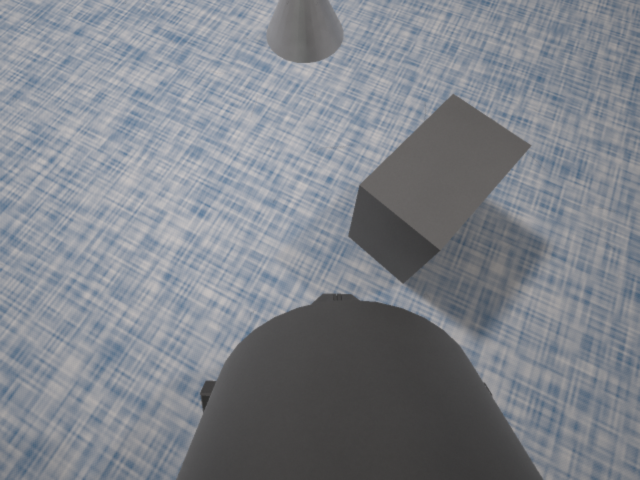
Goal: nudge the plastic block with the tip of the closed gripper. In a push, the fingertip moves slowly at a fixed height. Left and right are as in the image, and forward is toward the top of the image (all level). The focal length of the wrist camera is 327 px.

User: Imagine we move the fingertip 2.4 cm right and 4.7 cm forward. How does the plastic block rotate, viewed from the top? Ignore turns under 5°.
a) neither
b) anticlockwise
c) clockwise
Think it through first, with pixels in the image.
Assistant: The push goes from (336, 299) to (379, 212).
In the image, it goes mostly up.
The center of mass is at (425, 197). Projected to the push's height, it's at (412, 218).
The push's line passes left of the center of mass.
Pushing up, left of the center of mass, turns it clockwise.
Answer: c
